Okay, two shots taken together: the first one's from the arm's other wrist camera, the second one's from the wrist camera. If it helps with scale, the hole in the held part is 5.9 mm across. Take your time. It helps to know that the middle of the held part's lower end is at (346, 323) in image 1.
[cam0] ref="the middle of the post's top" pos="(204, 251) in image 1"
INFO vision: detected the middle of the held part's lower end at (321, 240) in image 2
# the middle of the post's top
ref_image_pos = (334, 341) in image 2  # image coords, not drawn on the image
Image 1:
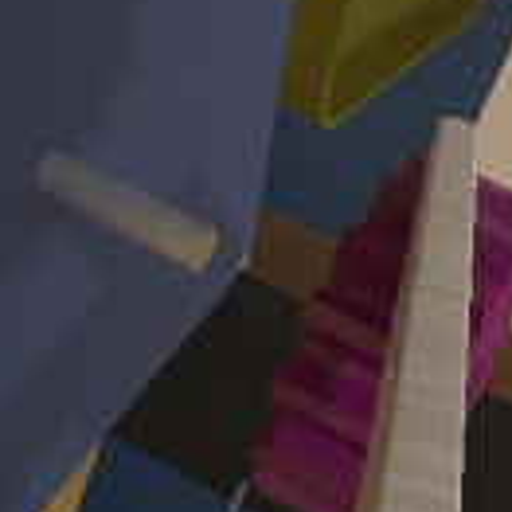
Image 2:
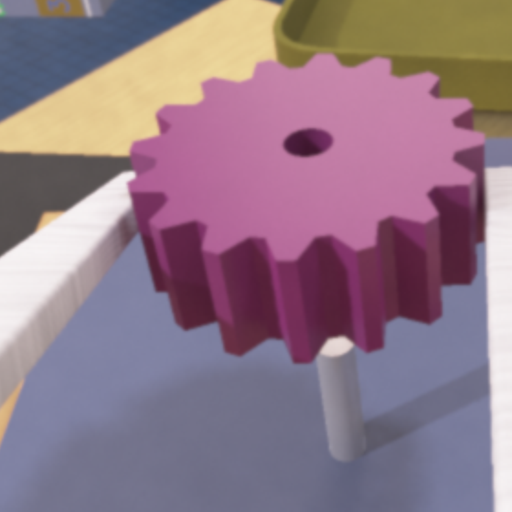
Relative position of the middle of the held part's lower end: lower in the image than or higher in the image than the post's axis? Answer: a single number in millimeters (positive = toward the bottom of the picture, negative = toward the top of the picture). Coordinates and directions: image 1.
0.1
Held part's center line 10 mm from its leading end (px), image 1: (428, 364)
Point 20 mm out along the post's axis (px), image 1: (361, 329)
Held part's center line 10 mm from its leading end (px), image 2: (312, 176)
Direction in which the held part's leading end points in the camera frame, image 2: [0.01, 0.81, 0.59]
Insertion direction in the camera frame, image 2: [0.01, 0.81, 0.59]
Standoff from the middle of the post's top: 18.3 mm
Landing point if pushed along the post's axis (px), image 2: (334, 342)
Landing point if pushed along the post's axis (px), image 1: (203, 251)
